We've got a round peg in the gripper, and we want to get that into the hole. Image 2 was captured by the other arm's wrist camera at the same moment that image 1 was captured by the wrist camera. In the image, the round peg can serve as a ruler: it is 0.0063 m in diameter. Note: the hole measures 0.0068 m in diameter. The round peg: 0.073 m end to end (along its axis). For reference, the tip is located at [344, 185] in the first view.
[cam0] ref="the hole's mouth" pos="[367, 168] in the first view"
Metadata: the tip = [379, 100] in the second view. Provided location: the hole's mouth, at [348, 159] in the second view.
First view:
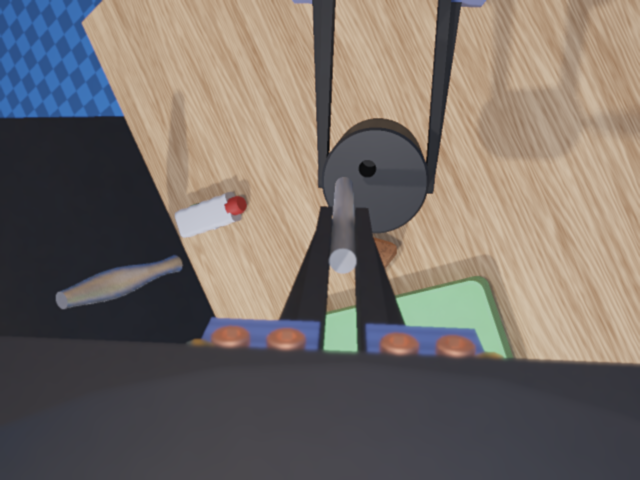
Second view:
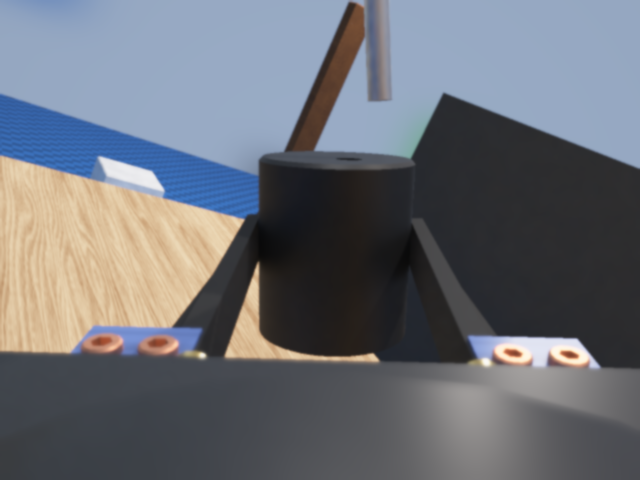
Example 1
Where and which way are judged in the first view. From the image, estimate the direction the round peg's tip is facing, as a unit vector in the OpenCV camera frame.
[0.03, -0.34, 0.94]

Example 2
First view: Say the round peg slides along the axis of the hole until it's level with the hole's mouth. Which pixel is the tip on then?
[347, 178]

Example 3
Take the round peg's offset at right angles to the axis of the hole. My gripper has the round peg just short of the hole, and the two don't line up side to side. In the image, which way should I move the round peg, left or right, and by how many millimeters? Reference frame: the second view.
Left, 7.2 mm

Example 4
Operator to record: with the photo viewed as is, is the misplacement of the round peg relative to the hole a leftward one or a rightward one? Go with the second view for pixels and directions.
Rightward

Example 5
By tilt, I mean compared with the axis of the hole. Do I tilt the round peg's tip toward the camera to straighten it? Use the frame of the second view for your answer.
No.

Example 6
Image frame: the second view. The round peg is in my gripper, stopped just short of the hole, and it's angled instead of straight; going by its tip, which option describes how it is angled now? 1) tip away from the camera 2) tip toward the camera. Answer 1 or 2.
2

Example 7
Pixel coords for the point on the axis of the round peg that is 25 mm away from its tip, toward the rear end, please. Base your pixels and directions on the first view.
[343, 204]

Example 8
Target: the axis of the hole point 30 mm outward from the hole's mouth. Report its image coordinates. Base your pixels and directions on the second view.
[353, 33]

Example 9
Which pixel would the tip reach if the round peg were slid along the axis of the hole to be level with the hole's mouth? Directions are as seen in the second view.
[377, 158]

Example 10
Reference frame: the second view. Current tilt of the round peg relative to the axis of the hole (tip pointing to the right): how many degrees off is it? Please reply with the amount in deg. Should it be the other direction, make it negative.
5

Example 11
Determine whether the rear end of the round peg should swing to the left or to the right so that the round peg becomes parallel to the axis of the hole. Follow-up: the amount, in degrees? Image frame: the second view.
5° right

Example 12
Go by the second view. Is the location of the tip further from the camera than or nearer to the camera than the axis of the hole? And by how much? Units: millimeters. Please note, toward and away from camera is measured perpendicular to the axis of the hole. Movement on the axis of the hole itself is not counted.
4.4 mm further

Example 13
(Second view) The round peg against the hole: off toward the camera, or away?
away

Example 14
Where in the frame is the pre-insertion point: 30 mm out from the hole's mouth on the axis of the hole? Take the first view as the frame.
[363, 183]

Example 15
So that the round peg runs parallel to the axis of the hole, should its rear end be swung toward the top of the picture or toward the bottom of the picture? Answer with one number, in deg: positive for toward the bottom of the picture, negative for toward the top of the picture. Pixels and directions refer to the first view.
-3

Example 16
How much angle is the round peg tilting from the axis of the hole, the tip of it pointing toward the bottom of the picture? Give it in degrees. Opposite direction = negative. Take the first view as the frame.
-3
